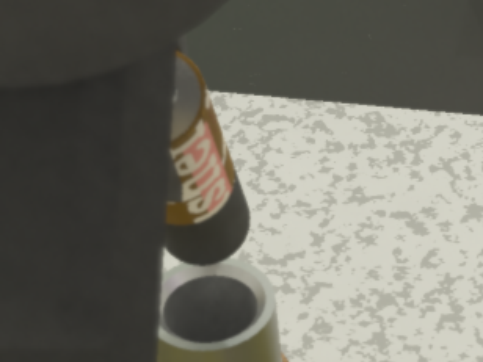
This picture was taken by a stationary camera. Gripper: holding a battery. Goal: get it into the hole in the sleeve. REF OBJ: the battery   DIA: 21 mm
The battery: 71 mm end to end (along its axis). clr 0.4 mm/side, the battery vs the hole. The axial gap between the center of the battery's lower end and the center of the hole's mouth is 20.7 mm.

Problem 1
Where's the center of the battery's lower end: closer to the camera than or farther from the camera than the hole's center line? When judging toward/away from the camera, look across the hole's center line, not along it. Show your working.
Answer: Tip at [203, 221], hole at [209, 302]
Gap along the axis ≈ 20.7 mm
Pushed straight in, it lands at [213, 288]
Its miss has a component of 13.4 px farther from the camera
Scale that way ≈ 3.04 px/mm
Offset = 13.4 / 3.04 = 4.4 mm
Answer: farther

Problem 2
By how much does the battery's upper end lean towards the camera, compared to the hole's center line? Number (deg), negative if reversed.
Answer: 29
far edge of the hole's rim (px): [204, 269]
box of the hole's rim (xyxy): [161, 269, 256, 336]
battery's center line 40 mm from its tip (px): [175, 157]
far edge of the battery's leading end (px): [194, 178]
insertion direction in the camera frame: [0.11, 0.77, 0.63]
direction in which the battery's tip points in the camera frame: [0.16, 0.35, 0.93]
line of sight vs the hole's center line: 46°
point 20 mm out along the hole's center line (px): [199, 237]
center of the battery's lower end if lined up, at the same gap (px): [199, 235]
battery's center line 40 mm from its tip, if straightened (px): [183, 76]
